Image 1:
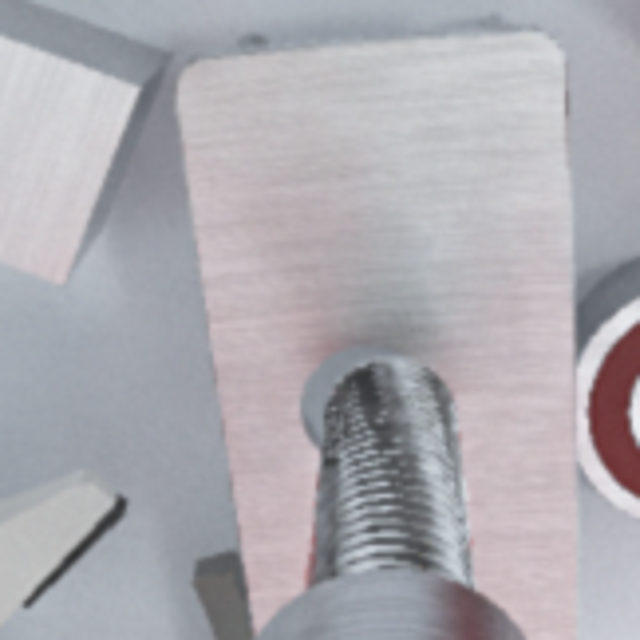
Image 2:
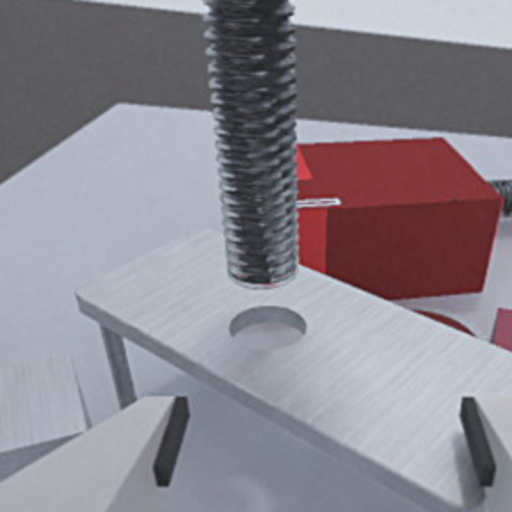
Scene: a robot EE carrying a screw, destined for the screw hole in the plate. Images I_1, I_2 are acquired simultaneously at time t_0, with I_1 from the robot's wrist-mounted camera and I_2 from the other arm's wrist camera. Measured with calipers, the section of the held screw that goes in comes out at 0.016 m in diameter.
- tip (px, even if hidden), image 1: (390, 415)
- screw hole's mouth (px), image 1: (368, 409)
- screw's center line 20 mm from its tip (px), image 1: (390, 489)
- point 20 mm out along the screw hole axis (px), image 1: (366, 478)
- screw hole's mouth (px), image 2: (268, 326)
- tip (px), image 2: (262, 272)
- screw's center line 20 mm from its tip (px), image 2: (258, 183)
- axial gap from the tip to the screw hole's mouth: 11.0 mm
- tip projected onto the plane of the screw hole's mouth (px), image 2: (264, 314)
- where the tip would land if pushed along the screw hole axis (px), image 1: (390, 380)

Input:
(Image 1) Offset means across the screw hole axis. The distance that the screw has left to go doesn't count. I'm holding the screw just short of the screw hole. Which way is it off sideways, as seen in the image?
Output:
Right.

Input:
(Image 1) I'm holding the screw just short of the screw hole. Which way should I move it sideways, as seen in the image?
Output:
Left.

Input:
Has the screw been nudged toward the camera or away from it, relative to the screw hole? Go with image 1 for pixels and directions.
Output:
Toward it

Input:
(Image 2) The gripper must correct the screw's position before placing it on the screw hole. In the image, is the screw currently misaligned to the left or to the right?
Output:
To the left
